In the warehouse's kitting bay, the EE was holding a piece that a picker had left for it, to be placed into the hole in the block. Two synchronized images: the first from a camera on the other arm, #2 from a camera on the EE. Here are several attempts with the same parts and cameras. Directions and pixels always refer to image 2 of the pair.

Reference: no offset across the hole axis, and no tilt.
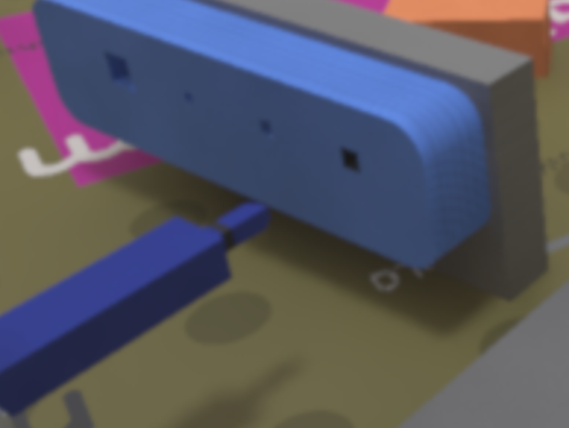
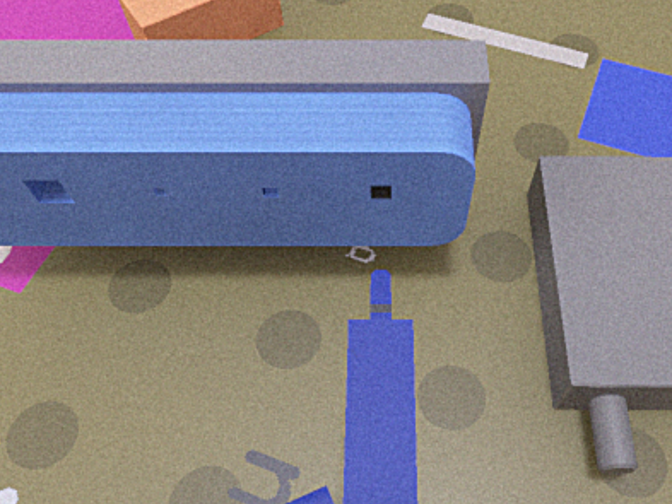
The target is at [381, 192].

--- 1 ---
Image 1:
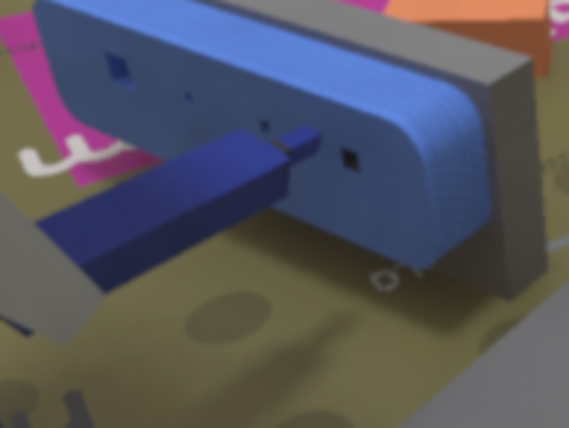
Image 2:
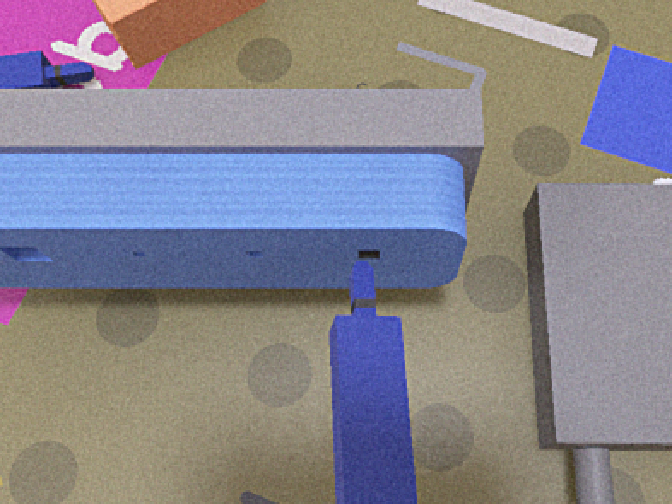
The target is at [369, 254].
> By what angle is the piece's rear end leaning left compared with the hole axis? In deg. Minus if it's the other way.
-4
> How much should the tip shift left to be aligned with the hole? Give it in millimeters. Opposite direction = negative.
-1.5
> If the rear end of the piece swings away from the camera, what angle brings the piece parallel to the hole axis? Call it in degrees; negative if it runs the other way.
6

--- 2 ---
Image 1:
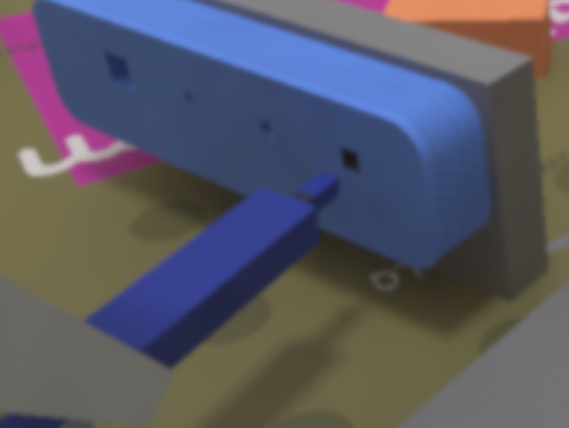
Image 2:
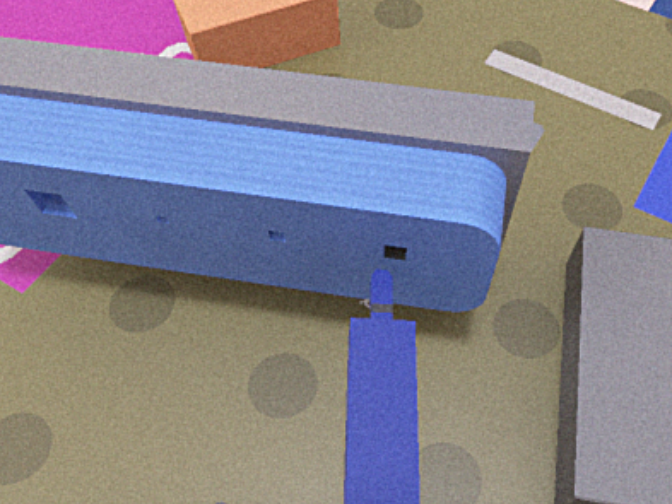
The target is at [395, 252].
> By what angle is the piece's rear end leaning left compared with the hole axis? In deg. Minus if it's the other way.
-10
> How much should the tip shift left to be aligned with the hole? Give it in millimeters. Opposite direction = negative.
-1.8

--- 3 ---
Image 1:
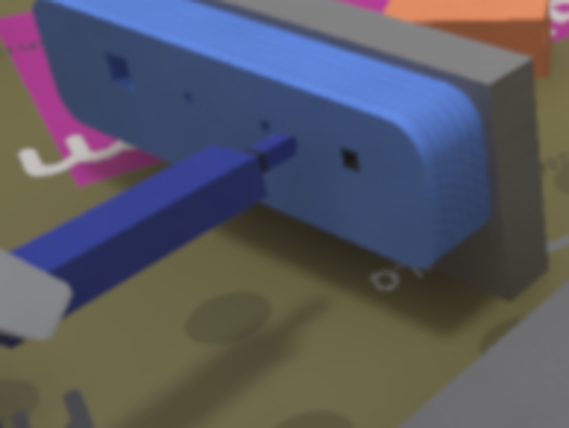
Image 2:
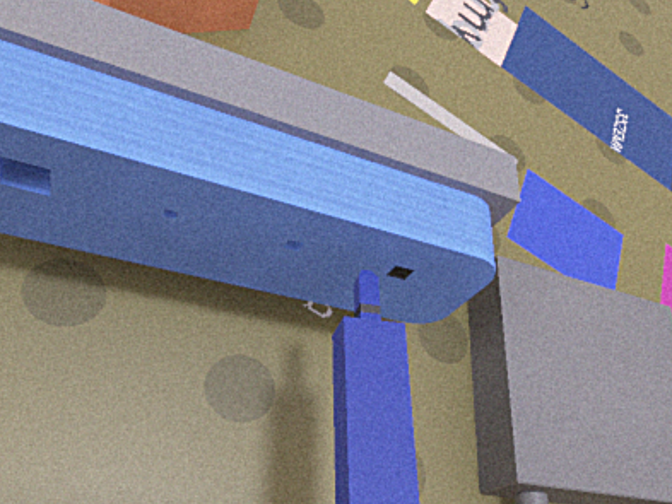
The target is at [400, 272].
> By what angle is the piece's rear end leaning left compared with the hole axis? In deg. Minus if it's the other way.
-3
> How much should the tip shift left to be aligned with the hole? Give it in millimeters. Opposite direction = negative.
-6.5
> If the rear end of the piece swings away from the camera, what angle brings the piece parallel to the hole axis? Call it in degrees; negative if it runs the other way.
0

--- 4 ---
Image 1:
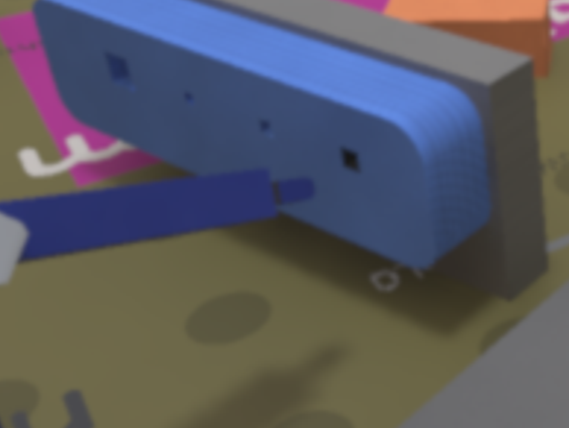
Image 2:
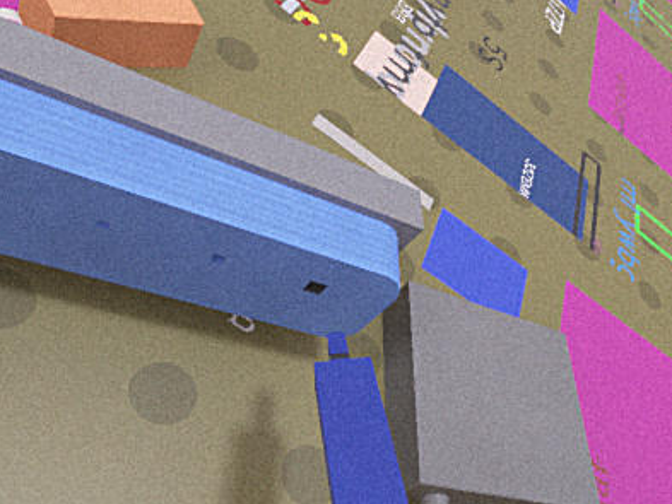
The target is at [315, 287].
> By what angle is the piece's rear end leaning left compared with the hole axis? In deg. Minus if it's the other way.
-7
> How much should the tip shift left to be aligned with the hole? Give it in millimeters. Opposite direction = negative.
4.3
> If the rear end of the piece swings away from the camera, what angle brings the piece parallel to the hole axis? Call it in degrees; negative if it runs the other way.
20

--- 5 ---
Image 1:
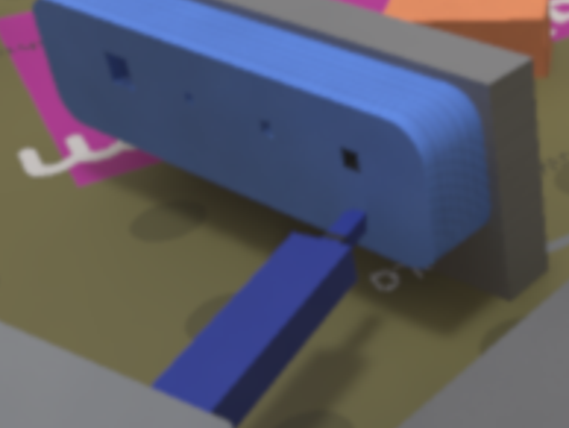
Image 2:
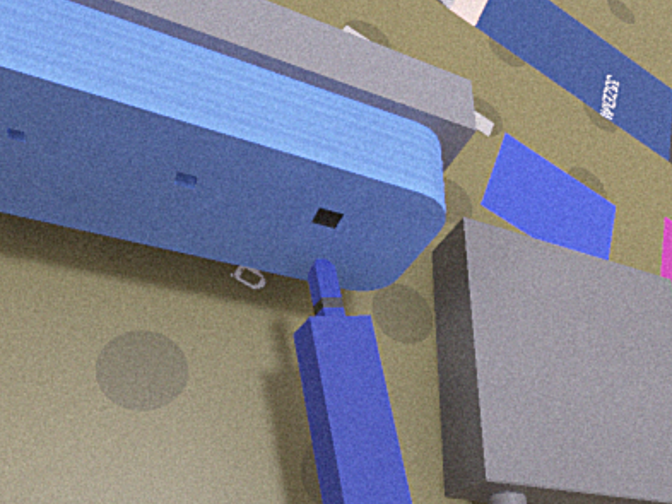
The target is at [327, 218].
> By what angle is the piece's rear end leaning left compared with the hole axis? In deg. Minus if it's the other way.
-12
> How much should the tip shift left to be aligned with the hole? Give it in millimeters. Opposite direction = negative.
-1.0
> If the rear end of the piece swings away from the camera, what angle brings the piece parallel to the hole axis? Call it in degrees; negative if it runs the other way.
-9
